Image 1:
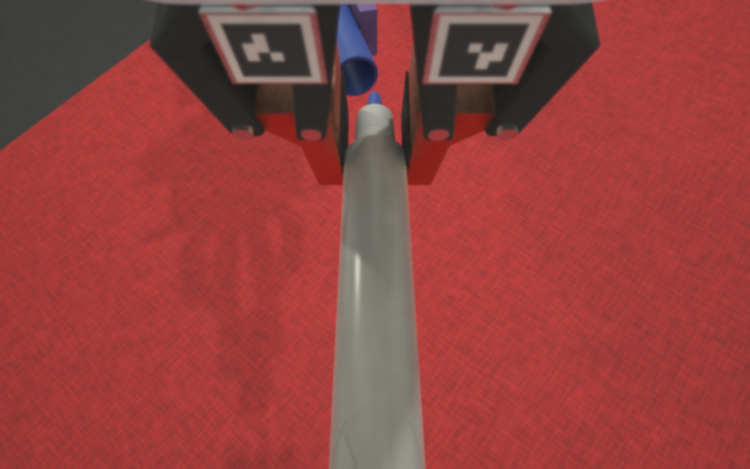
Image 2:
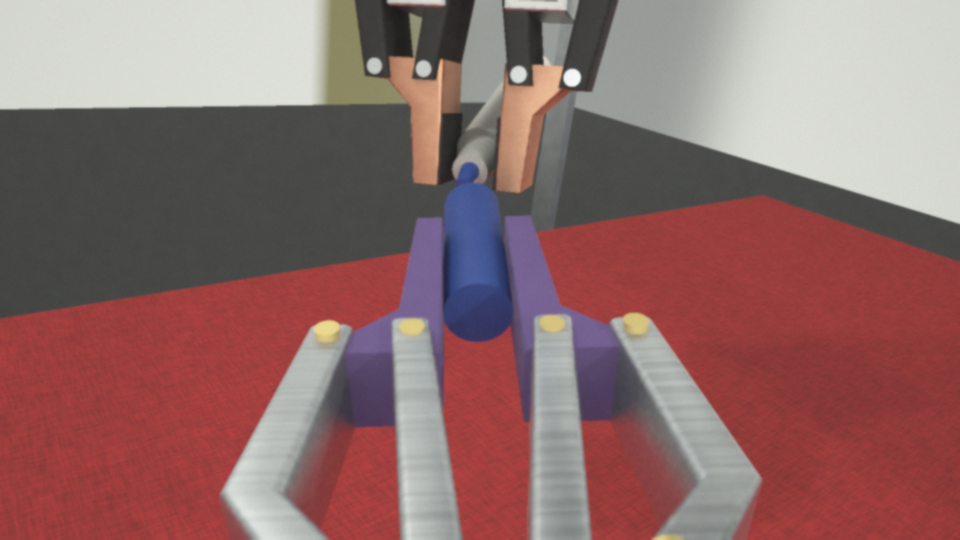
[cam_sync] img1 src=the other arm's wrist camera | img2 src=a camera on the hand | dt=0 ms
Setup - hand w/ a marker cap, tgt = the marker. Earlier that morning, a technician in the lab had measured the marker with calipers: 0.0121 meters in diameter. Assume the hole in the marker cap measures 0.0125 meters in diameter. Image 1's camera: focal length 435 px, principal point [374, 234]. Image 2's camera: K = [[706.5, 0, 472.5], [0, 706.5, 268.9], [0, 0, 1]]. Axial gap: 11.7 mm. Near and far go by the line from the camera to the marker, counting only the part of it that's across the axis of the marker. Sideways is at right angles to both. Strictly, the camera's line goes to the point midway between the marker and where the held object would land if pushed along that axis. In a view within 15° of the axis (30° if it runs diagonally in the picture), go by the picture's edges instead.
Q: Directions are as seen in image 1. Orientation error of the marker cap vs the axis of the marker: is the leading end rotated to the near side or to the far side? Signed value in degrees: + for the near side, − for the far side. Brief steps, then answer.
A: Leading end at [356, 77]
20 mm back along its center line: [342, 44]
If it were straight, that would be at [357, 43]
The difference has a component of 0.8 px to the far side
At about 2.63 px/mm, that's 0.8 / 2.63 = 0.3 mm
Its rear end leans asin(0.3 / 20) = 1° that way, so its leading end points to the near side
=> 1

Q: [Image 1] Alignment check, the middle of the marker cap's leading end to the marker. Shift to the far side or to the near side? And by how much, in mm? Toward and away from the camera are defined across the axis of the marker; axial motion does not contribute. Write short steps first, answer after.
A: Image 1: leading end at [356, 77], marker at [374, 96]
Image 2: leading end at [471, 207], marker at [461, 184]
Let g be the gap along the axis, d the offset away from image 1's camera, and s the offset to the right in image 1
s ≈ -5.8 mm
In image 1 it looks 6.1 mm out along the axis: 0.6 g - 0.8 d - 0.03 s = 6.1
In image 2 it looks 3.7 mm out along the axis: 0.46 g + 0.75 d + 0.47 s = 3.7
Solving: g = 11.7 mm, d = 1.4 mm
=> 1.4 mm to the near side

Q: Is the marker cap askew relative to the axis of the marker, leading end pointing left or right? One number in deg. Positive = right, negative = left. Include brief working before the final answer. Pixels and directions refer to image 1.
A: Leading end at [356, 77]
20 mm back along its center line: [342, 44]
If it were straight, that would be at [357, 43]
The difference has a component of 14.7 px left
At about 2.82 px/mm, that's 14.7 / 2.82 = 5.2 mm
Its rear end leans asin(5.2 / 20) = 15° that way, so its leading end points right
=> 15
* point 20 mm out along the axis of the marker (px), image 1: [374, 58]
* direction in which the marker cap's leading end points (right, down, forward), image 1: [0.27, 0.78, -0.56]
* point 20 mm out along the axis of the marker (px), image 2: [442, 213]
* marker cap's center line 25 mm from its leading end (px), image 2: [474, 251]
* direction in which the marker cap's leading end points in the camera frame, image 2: [-0.03, -0.51, 0.86]
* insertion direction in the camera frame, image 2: [0.23, -0.49, 0.84]
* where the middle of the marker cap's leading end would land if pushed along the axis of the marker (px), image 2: [481, 190]
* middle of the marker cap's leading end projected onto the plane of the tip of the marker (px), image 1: [355, 99]

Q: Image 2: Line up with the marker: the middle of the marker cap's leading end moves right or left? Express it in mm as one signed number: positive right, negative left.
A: -5.8

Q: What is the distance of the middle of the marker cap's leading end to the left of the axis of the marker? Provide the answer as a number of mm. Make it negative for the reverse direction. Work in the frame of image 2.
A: -5.8
